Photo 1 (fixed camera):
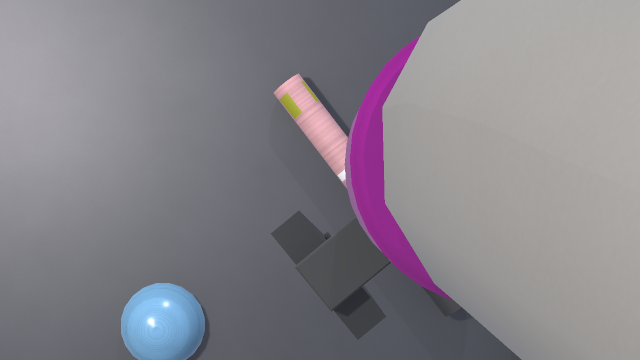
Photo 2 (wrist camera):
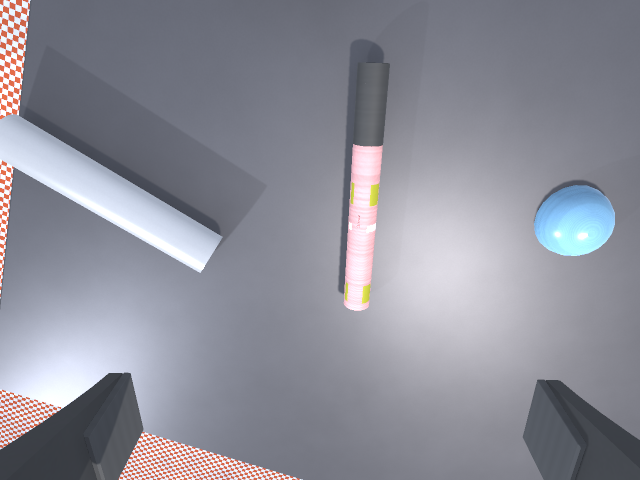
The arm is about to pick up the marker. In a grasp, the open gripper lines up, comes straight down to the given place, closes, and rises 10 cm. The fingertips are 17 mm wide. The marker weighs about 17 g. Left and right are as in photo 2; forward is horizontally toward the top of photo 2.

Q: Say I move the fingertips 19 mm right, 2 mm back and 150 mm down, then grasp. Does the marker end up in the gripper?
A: No.

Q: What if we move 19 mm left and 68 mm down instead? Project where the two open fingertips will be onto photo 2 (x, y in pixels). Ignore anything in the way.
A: (164, 263) and (396, 265)

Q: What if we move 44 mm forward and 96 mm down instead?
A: (223, 129) and (445, 129)
